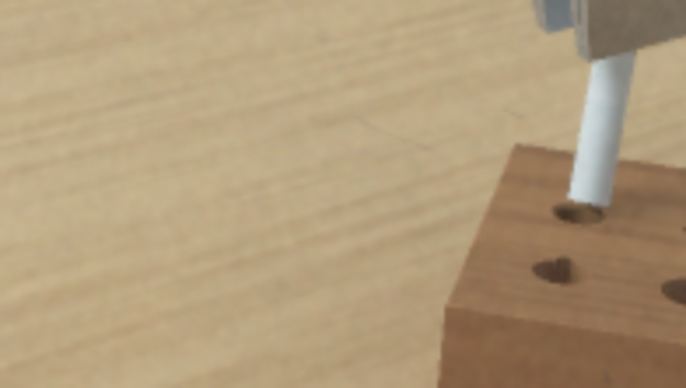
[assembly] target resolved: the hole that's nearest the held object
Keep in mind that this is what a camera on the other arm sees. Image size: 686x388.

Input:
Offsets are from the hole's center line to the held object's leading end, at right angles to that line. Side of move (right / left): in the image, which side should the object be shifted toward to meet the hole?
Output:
Left

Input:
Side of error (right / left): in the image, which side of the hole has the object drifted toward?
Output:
Right

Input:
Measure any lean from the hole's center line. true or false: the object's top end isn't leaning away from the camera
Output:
false

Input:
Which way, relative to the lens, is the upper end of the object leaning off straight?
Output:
Away from the lens

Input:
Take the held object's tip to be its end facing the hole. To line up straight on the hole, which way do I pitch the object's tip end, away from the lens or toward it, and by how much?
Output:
Away from the lens, 22°

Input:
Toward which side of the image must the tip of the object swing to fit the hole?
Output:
Right

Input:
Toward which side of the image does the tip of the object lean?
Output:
Left
